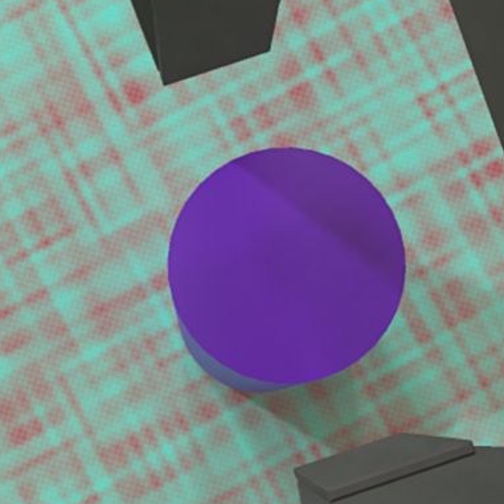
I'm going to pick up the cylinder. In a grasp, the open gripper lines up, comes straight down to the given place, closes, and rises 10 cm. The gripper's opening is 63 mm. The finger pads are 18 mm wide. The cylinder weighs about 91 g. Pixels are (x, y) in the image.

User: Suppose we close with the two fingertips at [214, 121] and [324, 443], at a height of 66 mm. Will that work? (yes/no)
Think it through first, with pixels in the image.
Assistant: Way in: clear.
The fingers overlap it by 4 mm from their tips.
Width at the pads: 42 mm
Once gripped, the pads press on it head-on.
Weight: about 91 g
Center of mass: [270, 291], 3 mm horizontally from the middle of where it's gripped
The pads can hold that.
Answer: yes
